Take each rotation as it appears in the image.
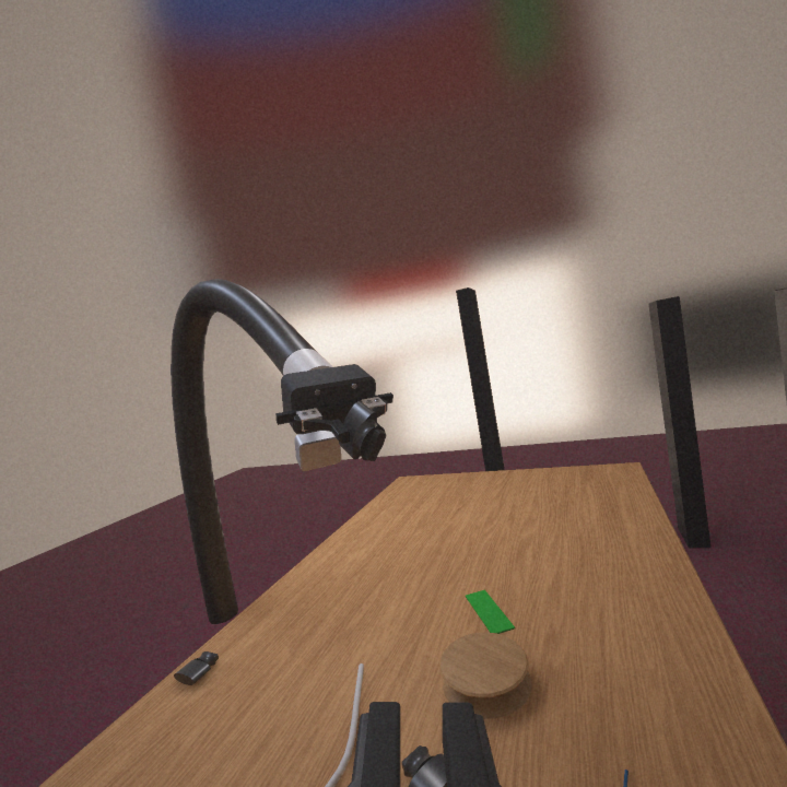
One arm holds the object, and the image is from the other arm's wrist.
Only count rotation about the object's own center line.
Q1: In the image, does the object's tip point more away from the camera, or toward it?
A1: Toward
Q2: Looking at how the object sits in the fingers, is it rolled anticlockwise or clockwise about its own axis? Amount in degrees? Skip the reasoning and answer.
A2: Clockwise, 27°
